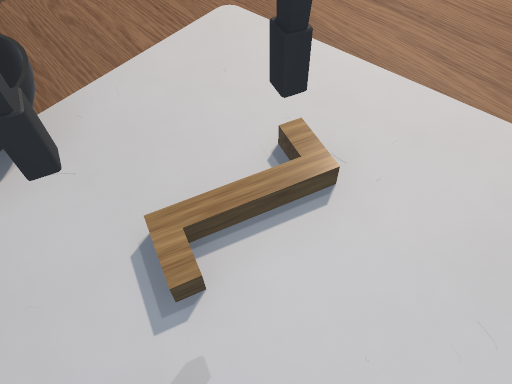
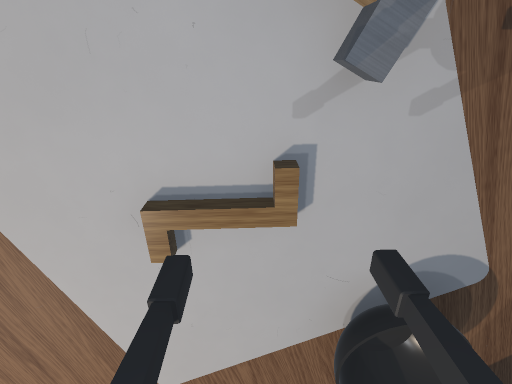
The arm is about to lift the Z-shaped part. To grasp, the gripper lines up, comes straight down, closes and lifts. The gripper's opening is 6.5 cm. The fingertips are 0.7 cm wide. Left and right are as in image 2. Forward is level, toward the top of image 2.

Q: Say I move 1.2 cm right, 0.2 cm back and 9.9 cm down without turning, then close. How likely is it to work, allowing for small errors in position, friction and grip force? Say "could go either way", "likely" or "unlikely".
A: could go either way
